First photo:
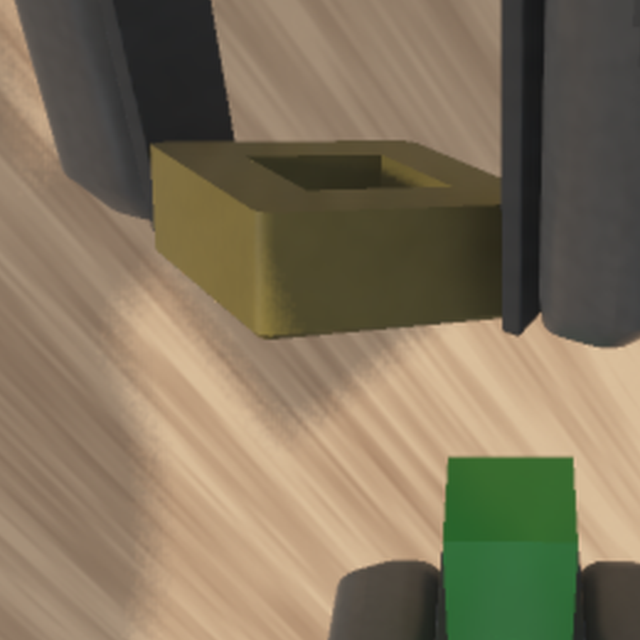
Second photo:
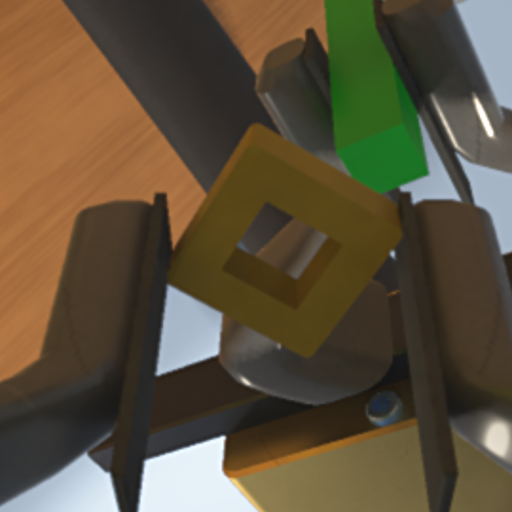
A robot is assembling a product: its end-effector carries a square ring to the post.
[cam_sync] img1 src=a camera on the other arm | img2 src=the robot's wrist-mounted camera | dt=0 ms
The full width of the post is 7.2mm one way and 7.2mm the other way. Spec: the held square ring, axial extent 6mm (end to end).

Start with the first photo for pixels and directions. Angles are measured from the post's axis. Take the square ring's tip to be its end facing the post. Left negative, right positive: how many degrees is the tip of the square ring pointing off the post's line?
-7.0°
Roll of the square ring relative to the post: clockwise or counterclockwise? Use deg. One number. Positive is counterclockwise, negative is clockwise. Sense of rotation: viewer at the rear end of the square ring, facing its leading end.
31.3
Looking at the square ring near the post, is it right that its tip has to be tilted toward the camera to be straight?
No
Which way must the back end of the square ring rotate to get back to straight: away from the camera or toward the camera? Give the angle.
Toward the camera, 14.8°
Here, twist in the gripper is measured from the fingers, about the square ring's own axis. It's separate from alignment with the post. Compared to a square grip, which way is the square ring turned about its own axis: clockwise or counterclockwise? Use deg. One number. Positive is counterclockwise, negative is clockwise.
-31.6
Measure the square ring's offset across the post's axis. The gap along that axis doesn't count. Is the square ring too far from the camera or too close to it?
Too far from the camera, by 5.8 mm.
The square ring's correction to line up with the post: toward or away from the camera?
Toward
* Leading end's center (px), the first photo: (343, 283)
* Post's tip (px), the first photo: (510, 497)
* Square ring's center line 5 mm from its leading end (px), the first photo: (346, 184)
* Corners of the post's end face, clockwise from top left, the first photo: (447, 456), (573, 456), (578, 542), (442, 541)
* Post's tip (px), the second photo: (383, 163)
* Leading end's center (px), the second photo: (283, 228)
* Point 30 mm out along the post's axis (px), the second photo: (417, 406)
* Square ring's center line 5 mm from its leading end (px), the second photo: (281, 254)
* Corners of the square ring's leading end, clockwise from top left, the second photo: (254, 119), (400, 204), (309, 327), (170, 251)
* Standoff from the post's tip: 10.4 mm
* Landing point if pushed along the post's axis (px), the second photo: (283, 159)
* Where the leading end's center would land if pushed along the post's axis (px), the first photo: (361, 440)
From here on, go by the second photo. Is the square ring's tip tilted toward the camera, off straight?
No.
